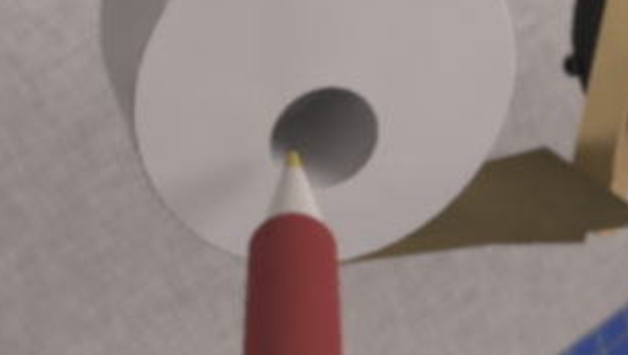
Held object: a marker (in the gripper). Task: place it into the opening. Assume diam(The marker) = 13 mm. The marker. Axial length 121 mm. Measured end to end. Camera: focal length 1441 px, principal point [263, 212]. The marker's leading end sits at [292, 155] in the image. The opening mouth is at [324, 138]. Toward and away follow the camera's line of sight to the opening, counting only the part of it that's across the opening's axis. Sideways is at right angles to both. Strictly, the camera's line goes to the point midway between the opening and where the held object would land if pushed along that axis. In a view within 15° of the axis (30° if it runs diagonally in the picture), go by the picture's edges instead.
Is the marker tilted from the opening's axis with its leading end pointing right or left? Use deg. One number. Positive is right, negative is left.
13
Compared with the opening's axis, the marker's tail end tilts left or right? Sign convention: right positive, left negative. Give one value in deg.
-13
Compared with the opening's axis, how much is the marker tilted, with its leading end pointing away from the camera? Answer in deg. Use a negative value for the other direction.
8
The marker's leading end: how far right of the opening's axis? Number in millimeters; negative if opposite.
-6
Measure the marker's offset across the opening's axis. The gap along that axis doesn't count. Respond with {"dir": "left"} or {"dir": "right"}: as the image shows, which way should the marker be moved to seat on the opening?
{"dir": "right"}
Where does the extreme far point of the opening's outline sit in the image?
[348, 179]
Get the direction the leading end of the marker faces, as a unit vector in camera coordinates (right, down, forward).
[0.02, -0.49, 0.87]
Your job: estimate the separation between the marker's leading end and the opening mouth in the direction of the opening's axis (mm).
4
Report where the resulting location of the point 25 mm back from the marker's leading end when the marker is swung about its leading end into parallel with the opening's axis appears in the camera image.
[337, 230]
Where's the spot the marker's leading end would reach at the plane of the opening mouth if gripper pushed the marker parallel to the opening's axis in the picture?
[286, 144]
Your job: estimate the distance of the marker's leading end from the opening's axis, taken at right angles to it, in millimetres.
7
